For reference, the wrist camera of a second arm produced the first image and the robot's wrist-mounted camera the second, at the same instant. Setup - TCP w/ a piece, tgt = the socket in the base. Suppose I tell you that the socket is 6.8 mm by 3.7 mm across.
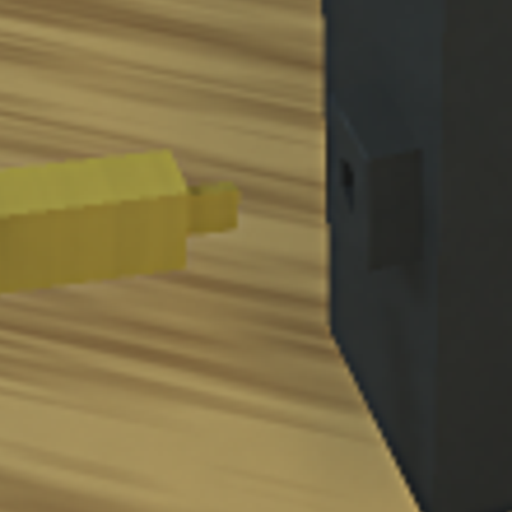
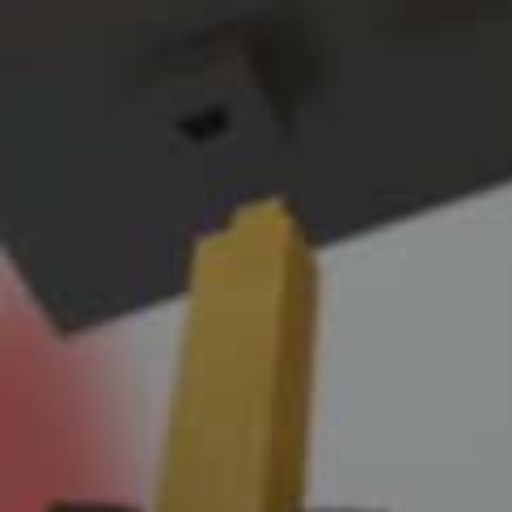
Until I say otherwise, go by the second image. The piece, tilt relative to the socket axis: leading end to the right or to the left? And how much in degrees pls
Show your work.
Leading end at [264, 212]
30 mm back along its center line: [239, 421]
If it were straight, that would be at [271, 410]
The difference has a component of 31.8 px to the left
At about 10.48 px/mm, that's 31.8 / 10.48 = 3.0 mm
Its rear end leans asin(3.0 / 30) = 6° that way, so its leading end points to the right
=> 6° right
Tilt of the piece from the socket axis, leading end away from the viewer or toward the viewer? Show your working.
Leading end at [264, 212]
30 mm back along its center line: [239, 421]
If it were straight, that would be at [271, 410]
The difference has a component of 12.4 px away from the viewer
At about 7.74 px/mm, that's 12.4 / 7.74 = 1.6 mm
Its rear end leans asin(1.6 / 30) = 3° that way, so its leading end points toward the viewer
=> toward
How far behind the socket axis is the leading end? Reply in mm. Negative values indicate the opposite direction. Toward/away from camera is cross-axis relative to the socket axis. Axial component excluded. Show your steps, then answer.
The second image: leading end at [264, 212], socket at [206, 125]
The first image: leading end at [234, 202], socket at [347, 182]
Let g be the gap along the axis, d the offset away from the second image's camera, and s the offset to the right in the second image
s ≈ 6.6 mm
In the second image it looks 9.6 mm out along the axis: 0.57 g + 0.82 d - 0.03 s = 9.6
In the first image it looks 13.2 mm out along the axis: 0.97 g + 0.11 d + 0.22 s = 13.2
Solving: g = 11.7 mm, d = 3.8 mm
=> 3.8
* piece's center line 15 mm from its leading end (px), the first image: [106, 218]
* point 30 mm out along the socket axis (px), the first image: [88, 240]
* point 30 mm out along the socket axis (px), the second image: [203, 296]
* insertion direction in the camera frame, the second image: [0.01, -0.47, 0.88]
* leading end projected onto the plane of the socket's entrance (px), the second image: [262, 151]
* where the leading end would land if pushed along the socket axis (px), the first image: [330, 180]
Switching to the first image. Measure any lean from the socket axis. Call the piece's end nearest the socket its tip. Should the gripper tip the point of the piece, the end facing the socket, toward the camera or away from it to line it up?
Toward the camera
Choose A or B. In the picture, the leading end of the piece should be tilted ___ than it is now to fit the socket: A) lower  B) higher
B
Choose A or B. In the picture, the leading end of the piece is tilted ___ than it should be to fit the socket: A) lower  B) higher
A
